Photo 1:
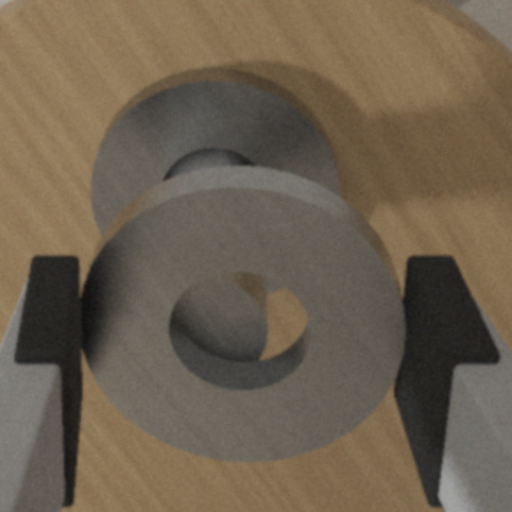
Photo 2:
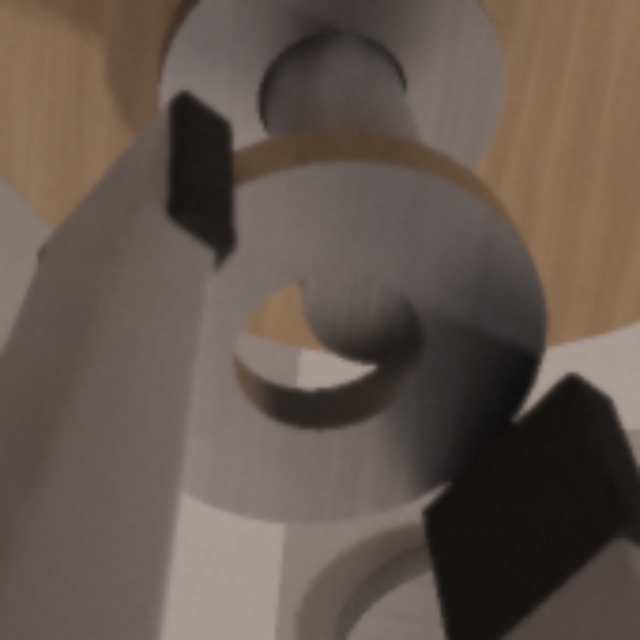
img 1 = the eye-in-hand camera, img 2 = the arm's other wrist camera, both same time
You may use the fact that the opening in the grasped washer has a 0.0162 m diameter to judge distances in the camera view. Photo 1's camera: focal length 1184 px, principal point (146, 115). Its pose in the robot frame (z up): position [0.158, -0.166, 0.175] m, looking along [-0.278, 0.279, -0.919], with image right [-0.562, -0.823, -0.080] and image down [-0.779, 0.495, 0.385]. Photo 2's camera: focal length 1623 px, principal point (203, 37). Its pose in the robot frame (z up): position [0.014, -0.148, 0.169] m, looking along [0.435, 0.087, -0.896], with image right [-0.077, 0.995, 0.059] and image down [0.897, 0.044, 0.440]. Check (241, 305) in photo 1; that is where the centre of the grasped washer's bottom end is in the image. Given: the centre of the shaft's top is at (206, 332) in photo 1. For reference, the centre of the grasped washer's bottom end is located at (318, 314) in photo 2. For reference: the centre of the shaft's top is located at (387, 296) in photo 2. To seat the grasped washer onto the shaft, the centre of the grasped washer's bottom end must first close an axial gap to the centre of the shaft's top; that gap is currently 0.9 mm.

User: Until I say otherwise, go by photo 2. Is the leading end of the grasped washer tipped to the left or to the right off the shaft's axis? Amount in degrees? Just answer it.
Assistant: left, 2°
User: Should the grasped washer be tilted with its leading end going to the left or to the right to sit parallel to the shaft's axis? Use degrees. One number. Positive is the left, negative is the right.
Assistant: -2
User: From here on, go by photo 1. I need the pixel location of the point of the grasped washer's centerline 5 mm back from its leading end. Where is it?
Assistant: (239, 329)
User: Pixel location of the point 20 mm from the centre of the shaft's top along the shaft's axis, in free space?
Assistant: (199, 437)
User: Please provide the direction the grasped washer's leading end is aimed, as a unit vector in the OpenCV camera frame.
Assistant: [0.11, -0.41, 0.91]
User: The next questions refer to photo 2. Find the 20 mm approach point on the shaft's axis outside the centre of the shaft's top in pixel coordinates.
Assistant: (429, 449)
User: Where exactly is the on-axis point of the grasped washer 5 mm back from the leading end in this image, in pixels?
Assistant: (328, 349)
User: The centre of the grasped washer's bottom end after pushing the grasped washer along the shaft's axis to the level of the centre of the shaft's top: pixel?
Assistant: (317, 308)
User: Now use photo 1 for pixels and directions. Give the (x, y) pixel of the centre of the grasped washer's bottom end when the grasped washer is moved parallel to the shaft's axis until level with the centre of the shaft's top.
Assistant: (241, 301)
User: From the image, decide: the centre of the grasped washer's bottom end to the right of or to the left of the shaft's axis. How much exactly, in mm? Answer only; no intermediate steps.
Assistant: right, 4.1 mm
